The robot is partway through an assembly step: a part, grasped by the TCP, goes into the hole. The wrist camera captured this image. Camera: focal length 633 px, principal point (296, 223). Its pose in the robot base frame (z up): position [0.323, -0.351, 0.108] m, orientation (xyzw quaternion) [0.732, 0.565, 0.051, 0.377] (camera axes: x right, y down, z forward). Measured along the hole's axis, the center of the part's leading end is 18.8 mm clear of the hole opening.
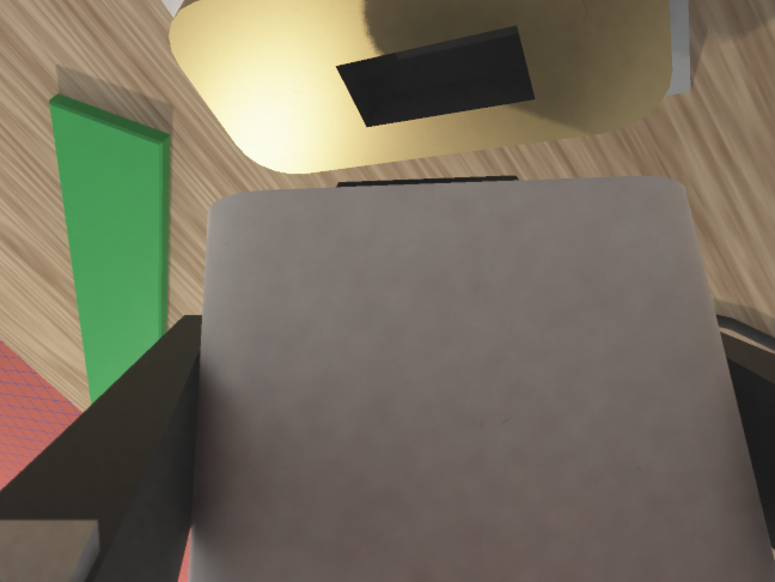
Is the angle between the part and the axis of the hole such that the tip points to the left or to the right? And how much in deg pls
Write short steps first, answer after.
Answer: Tip at (422, 194)
30 mm back along its center line: (438, 401)
If it were straight, that would be at (389, 381)
The difference has a component of 55.0 px to the right
At about 8.01 px/mm, that's 55.0 / 8.01 = 6.9 mm
Its rear end leans asin(6.9 / 30) = 13° that way, so its tip points to the left
Answer: left, 13 degrees

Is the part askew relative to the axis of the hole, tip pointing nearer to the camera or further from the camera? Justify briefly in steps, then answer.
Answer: If it were straight, the part would be seen about 51° from end-on
It's seen about 67° from end-on
Its rear end leans 67 - 51 = 16° further from the camera, so its tip points nearer to the camera
Answer: nearer

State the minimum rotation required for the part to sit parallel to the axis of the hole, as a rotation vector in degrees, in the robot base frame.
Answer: [6, -19, -2]

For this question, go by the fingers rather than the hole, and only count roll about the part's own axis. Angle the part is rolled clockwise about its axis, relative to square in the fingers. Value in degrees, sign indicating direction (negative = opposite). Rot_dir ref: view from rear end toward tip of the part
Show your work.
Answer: Across its tip, its midline runs from (339, 197) to (506, 191)
Square in the fingers, that would run from (339, 194) to (504, 194)
So it's rolled about 5° anticlockwise
Answer: -5

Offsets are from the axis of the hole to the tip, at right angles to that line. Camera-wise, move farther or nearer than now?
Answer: Nearer

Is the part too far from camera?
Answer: Yes

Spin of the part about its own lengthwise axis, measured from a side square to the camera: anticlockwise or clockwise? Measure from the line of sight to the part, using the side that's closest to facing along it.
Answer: clockwise

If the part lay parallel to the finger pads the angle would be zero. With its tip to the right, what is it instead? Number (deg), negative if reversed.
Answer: 0

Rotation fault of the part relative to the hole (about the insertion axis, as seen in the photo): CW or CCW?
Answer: CW

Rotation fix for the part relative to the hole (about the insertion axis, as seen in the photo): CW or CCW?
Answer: CCW

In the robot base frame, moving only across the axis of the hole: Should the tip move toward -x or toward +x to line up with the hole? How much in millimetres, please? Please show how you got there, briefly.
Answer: Move to the right ≈ -1.5 mm, along [0.40, 0.91, -0.11]
Move further from the camera ≈ -5.1 mm, along [0.88, -0.41, -0.24]
x: -1.5 × 0.4 + -5.1 × 0.88 = -5.1 mm
Answer: -x, 5.1 mm

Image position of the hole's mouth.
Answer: (433, 82)

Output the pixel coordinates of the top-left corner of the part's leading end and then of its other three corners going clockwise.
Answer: (338, 182), (515, 175), (499, 205), (340, 211)

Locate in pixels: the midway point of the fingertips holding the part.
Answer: (428, 362)

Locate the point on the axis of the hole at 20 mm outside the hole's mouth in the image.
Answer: (415, 176)

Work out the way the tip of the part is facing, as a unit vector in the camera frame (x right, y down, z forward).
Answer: [0.00, -0.93, 0.36]

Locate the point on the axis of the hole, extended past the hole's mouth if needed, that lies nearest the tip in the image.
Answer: (416, 170)

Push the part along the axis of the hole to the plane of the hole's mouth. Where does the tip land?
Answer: (437, 107)
